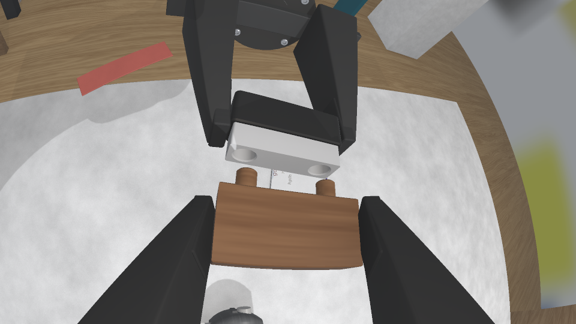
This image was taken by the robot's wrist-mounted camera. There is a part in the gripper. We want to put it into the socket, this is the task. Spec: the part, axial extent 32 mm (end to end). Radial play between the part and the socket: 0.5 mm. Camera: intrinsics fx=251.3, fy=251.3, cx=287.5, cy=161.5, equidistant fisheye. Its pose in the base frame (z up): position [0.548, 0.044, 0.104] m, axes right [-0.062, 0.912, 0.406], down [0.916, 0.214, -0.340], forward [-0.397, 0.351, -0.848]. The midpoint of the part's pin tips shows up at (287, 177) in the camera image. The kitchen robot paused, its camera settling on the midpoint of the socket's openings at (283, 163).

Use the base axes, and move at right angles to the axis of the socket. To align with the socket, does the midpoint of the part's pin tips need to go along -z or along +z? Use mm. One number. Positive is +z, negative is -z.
-0.4
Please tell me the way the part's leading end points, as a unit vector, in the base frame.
[-1.00, -0.02, -0.09]
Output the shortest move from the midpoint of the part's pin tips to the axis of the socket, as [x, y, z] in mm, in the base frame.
[0.1, -1.6, -0.4]
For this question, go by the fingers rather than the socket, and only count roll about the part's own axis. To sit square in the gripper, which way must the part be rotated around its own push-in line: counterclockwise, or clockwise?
It must be rotated counterclockwise, by 18 degrees.
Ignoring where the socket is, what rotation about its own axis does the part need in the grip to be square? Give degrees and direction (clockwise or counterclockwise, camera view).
18° counterclockwise
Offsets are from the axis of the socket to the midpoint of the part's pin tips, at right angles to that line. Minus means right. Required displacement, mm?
1.6 mm
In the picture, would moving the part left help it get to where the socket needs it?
Yes
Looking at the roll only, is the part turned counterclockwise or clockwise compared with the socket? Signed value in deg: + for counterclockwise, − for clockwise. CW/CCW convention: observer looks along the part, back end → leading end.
3
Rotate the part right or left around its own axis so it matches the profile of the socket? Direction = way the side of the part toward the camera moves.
Right
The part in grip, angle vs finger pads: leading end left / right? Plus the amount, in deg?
0°
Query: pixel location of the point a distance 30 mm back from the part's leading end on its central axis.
(287, 261)
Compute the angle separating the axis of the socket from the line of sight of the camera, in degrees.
61°
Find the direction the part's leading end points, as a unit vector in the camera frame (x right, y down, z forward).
[0.01, -0.89, 0.46]
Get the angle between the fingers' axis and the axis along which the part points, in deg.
29°
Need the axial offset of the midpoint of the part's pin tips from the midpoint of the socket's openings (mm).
5.5 mm
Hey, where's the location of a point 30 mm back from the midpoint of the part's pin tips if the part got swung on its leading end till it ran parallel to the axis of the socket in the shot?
(287, 261)
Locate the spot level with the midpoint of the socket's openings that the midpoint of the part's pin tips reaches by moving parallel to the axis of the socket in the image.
(288, 163)
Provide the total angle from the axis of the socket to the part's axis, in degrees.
2°
